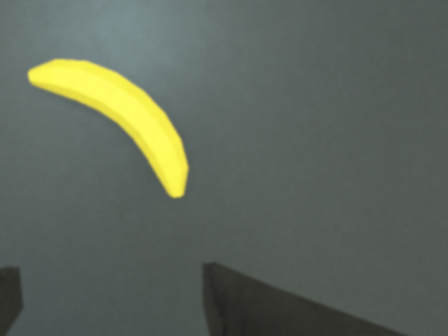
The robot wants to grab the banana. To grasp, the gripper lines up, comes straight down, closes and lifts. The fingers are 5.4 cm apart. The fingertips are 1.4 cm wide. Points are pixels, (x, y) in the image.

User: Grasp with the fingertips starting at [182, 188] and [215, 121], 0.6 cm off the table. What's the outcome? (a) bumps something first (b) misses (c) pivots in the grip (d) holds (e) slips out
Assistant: a
